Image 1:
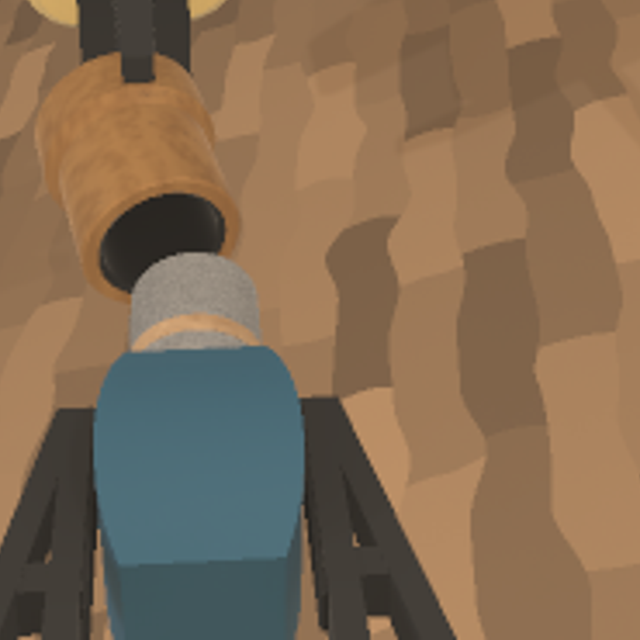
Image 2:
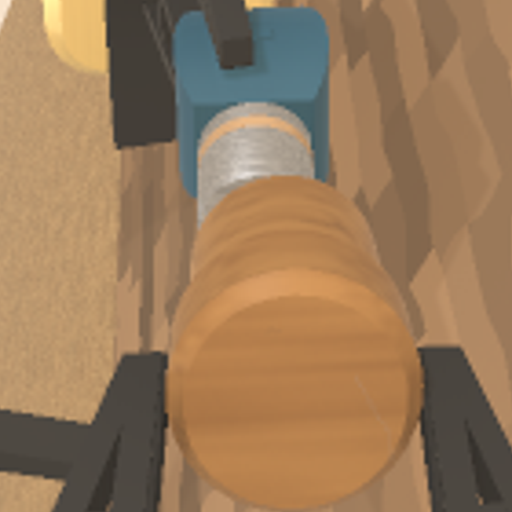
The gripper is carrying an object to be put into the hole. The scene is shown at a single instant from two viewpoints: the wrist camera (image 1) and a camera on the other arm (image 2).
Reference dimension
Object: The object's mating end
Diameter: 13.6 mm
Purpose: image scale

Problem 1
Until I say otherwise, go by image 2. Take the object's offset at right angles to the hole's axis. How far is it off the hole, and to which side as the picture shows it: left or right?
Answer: 2.5 mm to the left
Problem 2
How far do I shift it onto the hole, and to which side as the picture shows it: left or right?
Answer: 2.5 mm to the right
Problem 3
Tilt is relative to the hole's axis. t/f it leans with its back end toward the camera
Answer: true
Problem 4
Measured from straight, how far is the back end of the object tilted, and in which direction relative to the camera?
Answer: 15°, toward the camera
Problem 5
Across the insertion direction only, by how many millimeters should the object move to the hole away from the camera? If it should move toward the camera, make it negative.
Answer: -0.7 mm
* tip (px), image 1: (194, 296)
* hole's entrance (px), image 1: (162, 244)
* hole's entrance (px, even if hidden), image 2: (284, 262)
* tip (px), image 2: (258, 224)
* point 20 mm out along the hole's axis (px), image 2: (277, 179)
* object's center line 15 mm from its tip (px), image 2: (254, 138)
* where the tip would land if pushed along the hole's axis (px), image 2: (260, 271)
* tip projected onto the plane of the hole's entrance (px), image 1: (168, 227)
